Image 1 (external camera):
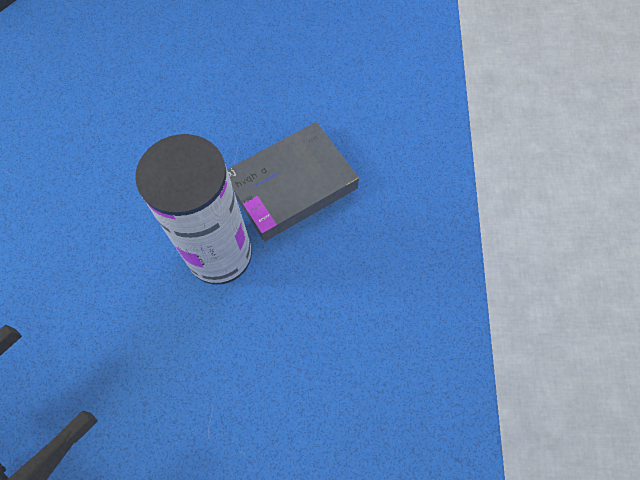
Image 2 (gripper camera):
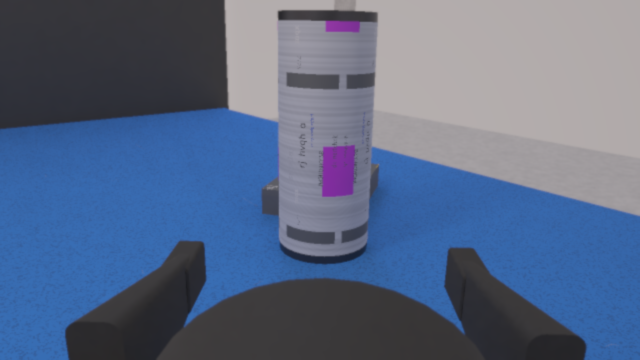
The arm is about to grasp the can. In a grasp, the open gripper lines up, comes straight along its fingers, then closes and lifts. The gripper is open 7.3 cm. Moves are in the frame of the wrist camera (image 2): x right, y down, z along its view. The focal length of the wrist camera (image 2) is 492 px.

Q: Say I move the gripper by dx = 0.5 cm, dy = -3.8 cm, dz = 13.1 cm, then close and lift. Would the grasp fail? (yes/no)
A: no

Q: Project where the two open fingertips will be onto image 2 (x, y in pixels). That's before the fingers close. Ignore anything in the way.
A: [267, 157] and [395, 160]

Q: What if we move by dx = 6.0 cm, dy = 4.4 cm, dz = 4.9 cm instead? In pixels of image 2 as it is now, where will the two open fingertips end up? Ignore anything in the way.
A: [381, 350] and [563, 355]

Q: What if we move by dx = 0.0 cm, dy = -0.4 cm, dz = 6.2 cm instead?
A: [239, 228] and [408, 232]

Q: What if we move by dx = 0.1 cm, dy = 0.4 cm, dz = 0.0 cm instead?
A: [208, 275] and [448, 281]

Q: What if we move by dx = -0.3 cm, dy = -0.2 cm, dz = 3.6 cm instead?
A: [220, 239] and [413, 244]

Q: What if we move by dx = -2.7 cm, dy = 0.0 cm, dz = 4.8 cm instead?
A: [167, 241] and [348, 246]

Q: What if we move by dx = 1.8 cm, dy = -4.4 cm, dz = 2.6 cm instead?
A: [273, 128] and [477, 132]

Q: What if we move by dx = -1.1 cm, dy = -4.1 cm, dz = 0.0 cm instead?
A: [169, 127] and [408, 132]

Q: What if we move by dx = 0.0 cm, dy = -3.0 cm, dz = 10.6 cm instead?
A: [253, 169] and [393, 172]
